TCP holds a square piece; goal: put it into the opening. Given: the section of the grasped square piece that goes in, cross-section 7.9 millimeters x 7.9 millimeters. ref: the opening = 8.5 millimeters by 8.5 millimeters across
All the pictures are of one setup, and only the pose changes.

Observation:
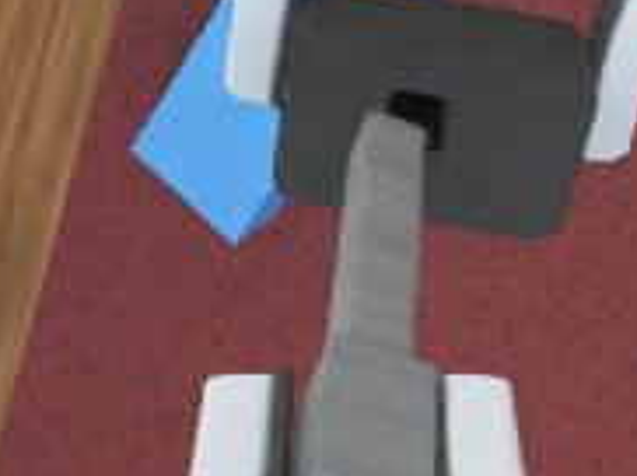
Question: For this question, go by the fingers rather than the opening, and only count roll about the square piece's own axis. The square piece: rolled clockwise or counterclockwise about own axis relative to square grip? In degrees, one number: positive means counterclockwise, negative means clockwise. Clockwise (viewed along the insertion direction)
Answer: -20
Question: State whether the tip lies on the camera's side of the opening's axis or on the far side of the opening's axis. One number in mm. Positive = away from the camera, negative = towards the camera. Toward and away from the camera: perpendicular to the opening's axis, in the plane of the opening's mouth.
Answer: -0.8
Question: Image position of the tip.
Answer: [387, 144]
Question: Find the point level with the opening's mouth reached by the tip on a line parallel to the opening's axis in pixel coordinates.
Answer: [387, 117]
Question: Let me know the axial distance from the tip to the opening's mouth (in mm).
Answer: 7.4 mm

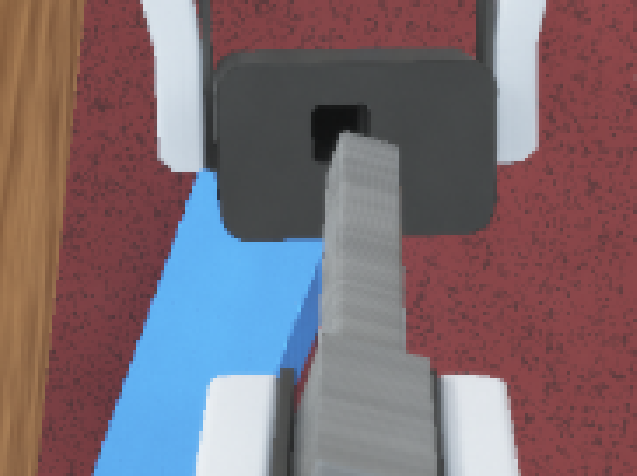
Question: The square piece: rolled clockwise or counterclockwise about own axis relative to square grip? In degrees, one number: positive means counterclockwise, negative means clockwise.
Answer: -16
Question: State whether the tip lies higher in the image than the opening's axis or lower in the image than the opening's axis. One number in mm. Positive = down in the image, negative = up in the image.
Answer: 0.0
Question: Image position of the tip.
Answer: [362, 164]
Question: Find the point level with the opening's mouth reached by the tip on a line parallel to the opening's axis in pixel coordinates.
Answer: [341, 133]
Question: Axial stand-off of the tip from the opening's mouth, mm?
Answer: Can't tell exactly when looking along the axis: probably 16 to 39 mm. A side view would settle it.

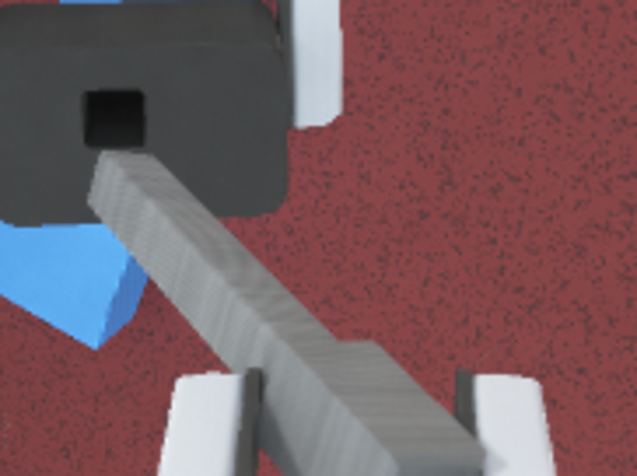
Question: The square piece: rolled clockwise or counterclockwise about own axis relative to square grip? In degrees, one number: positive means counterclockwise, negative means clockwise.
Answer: -18
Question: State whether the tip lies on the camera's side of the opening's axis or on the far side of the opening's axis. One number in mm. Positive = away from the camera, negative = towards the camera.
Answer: 1.8
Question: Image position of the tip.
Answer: [122, 181]
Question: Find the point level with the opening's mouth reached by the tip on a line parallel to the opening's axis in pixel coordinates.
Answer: [123, 132]
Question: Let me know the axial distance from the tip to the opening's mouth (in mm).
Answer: 15.6 mm

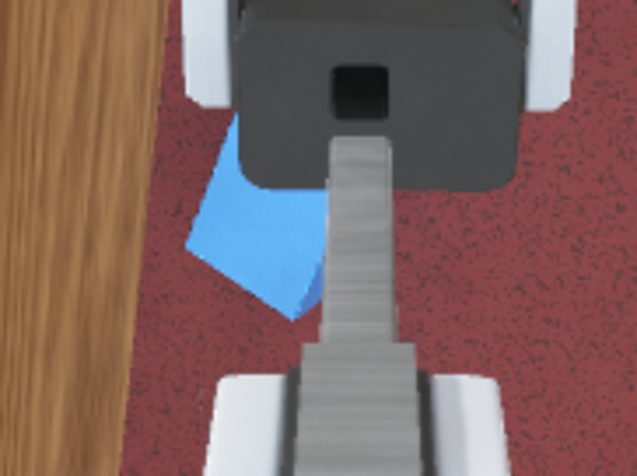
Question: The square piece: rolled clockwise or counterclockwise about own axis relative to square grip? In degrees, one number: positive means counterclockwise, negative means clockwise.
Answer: 0
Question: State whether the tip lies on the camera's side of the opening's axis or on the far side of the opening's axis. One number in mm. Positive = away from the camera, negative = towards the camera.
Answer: 0.0
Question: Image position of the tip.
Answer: [360, 164]
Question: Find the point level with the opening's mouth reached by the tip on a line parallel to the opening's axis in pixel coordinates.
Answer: [360, 93]
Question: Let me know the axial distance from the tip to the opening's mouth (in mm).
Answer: 24.0 mm

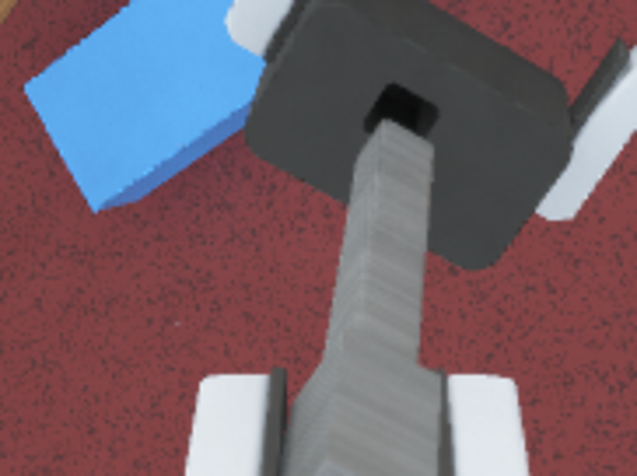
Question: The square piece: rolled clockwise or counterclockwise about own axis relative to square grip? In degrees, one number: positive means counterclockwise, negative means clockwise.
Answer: -30
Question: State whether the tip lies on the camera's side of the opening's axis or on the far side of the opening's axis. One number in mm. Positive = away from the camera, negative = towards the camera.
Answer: -0.1
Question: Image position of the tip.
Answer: [395, 155]
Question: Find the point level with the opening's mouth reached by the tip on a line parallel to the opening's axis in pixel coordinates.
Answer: [399, 118]
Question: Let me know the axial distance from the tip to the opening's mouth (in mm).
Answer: 11.4 mm

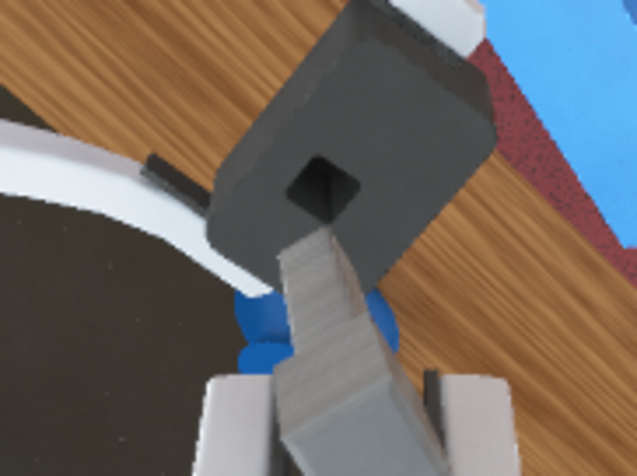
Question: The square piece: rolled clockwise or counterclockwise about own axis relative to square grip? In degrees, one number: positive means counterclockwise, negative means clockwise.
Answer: 31
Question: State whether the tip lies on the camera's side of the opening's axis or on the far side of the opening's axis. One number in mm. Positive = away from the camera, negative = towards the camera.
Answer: 2.0
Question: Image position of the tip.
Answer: [316, 264]
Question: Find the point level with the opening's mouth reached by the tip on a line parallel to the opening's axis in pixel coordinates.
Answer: [320, 202]
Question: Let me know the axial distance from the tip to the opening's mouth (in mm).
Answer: 18.4 mm

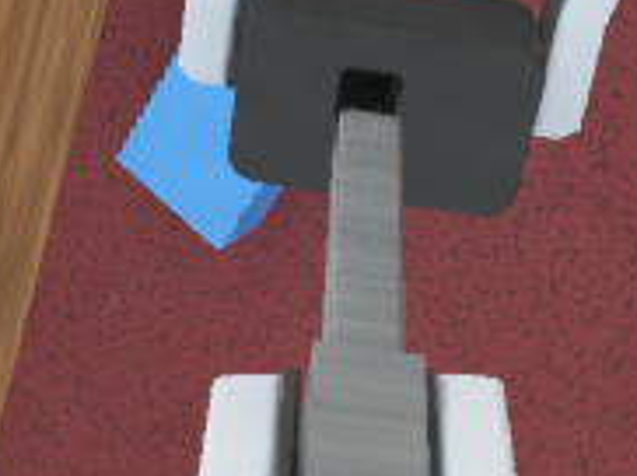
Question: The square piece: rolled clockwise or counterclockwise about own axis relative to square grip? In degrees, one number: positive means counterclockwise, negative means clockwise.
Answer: -9
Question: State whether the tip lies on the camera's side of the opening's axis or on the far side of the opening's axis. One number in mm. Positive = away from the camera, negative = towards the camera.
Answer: -0.2
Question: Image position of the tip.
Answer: [366, 140]
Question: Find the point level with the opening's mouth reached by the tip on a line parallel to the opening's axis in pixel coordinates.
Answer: [367, 98]
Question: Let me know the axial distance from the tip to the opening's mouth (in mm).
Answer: 11.9 mm

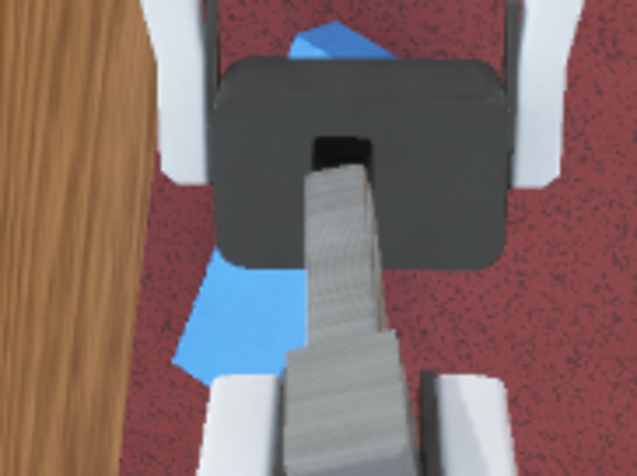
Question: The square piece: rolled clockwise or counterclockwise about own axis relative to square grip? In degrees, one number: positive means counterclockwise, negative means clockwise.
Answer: 12
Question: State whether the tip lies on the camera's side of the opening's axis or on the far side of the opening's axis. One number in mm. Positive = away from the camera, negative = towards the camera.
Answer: 0.0
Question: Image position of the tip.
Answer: [340, 195]
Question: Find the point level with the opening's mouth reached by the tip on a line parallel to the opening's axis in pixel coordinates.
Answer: [341, 166]
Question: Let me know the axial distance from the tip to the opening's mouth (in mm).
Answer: 11.2 mm
